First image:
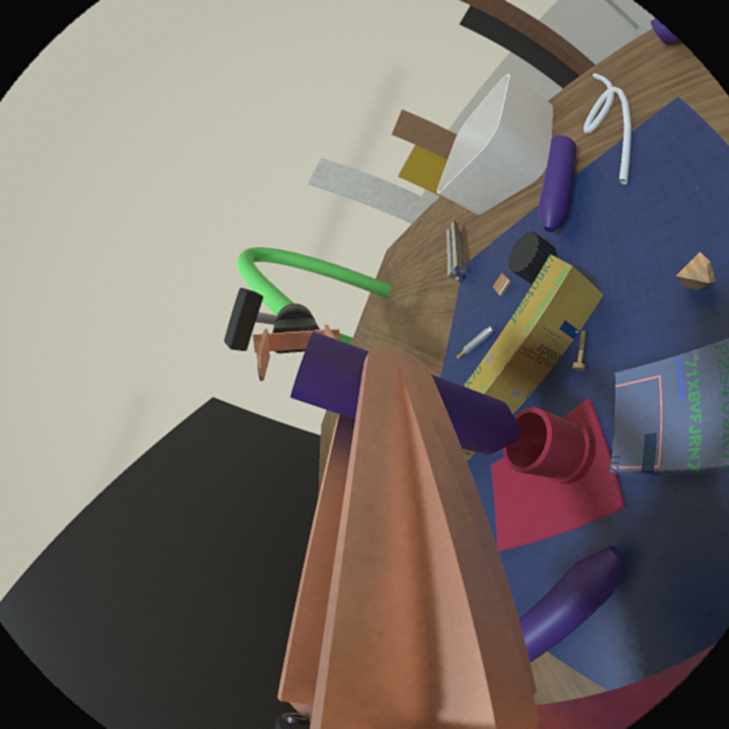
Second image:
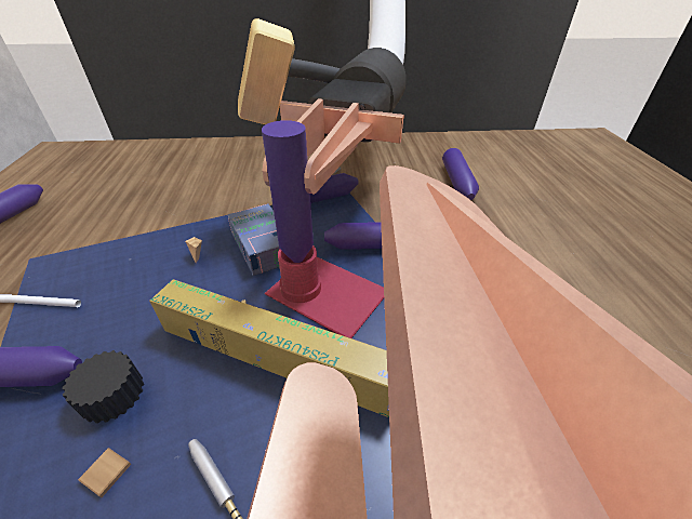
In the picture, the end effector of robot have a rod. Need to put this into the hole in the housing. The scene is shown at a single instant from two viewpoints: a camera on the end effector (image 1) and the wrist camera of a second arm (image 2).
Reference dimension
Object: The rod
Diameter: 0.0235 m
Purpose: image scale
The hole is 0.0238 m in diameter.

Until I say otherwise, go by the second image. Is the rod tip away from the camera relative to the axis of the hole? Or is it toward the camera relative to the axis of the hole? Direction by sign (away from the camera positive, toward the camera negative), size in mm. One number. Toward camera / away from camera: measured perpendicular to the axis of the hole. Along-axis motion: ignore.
-8
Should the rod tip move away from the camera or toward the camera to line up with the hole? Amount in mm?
Away, 8 mm
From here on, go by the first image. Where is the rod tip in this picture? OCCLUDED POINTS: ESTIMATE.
x=514, y=434
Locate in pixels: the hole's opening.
x=525, y=439
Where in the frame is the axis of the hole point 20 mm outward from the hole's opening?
x=492, y=429
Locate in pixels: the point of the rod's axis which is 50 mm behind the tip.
x=418, y=403
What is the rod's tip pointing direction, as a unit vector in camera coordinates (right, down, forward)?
[0.93, 0.33, 0.18]
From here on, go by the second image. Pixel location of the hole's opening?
x=297, y=252
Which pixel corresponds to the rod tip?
x=297, y=259
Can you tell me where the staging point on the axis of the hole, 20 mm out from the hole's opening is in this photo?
x=294, y=230
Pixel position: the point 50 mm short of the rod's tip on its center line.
x=291, y=198
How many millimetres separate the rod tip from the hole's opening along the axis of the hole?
0 mm
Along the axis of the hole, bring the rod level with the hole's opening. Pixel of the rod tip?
x=297, y=259
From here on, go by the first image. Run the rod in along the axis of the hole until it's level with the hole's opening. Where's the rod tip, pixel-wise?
x=514, y=434
